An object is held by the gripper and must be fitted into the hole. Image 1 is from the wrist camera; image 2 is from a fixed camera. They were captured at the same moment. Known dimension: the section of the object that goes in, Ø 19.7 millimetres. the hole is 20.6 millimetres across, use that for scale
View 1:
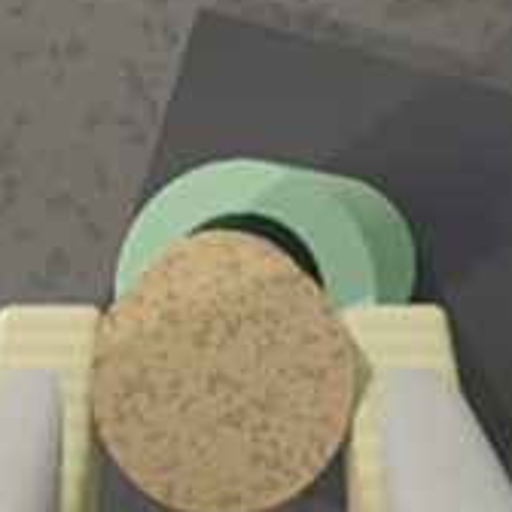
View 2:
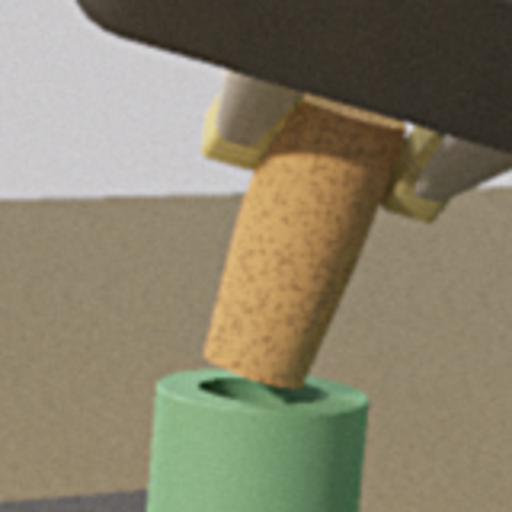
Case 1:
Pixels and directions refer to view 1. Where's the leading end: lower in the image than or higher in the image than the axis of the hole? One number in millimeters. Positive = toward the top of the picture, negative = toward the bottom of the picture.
0

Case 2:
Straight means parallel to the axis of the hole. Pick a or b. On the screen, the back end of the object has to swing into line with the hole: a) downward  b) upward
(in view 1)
b

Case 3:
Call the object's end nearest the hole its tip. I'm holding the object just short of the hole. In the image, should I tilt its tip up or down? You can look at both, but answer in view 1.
Down

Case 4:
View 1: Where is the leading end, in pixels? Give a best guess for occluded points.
[222, 299]

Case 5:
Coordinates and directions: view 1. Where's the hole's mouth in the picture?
[242, 295]

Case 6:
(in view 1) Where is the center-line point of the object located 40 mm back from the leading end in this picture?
[222, 370]

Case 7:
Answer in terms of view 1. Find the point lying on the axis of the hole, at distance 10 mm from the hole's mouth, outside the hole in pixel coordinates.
[223, 303]

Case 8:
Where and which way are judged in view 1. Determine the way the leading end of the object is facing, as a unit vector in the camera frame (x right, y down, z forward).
[0.00, 0.11, 0.99]

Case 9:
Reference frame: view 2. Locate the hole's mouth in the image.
[263, 390]

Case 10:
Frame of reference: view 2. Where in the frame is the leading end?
[254, 369]

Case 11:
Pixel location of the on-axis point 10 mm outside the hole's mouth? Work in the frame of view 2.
[268, 327]

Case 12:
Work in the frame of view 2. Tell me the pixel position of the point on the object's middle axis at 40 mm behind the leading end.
[337, 125]

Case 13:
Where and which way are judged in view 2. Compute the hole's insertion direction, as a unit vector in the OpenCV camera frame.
[-0.05, 0.97, 0.25]

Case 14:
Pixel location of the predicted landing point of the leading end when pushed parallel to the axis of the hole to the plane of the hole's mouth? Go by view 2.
[252, 390]

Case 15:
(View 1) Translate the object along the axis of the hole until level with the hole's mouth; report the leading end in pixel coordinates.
[228, 297]
